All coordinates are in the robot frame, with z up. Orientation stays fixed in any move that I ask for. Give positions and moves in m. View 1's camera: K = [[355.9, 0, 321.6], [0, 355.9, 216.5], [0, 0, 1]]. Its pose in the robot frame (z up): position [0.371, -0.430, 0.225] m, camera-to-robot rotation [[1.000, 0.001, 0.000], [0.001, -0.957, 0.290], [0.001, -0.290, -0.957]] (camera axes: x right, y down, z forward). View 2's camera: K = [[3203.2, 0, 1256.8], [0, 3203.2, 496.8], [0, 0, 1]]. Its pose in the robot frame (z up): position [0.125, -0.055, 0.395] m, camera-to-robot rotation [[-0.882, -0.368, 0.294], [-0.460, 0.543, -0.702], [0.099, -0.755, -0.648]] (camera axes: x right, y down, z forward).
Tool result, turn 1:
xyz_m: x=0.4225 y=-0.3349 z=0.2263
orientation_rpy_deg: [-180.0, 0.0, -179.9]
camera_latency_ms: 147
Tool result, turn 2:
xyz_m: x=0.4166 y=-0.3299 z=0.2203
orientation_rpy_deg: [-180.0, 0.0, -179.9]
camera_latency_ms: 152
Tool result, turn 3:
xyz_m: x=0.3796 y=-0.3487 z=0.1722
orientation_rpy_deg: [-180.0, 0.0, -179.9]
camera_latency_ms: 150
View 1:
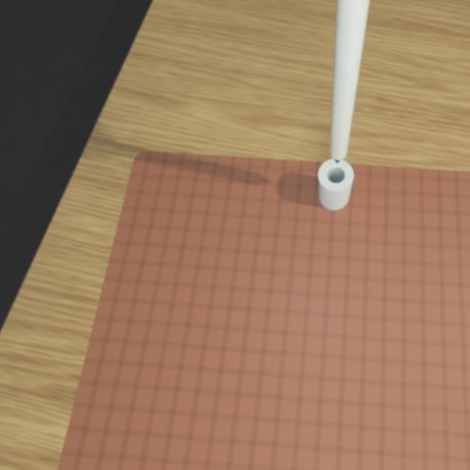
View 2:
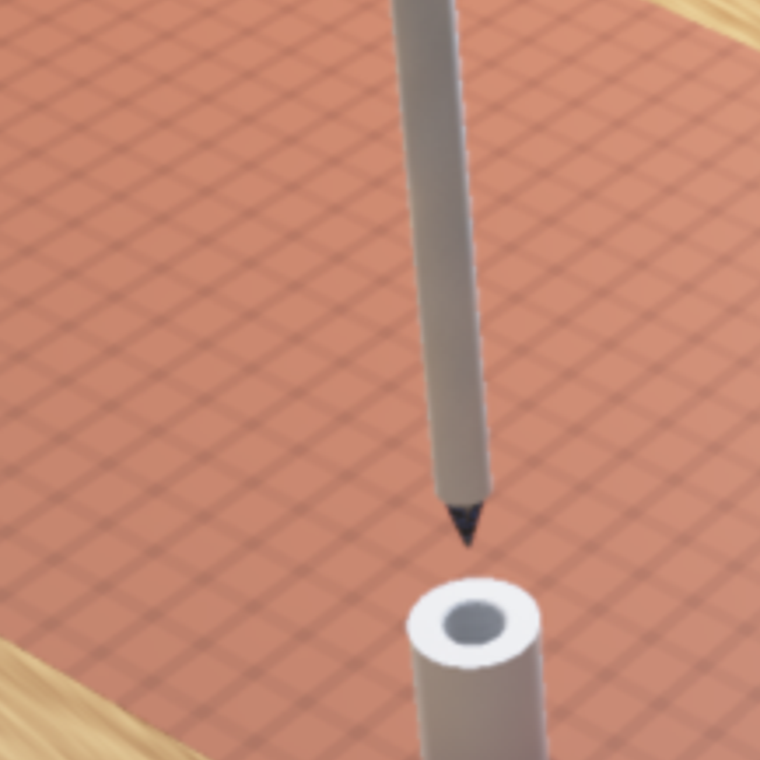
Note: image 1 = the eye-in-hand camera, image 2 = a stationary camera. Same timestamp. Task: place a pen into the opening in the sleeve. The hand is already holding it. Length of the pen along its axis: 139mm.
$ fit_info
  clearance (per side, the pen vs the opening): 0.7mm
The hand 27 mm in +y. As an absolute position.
x=0.3796 y=-0.3217 z=0.1722

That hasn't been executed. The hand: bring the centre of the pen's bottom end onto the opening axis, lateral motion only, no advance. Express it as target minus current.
x=0.0000 y=0.0001 z=0.0000
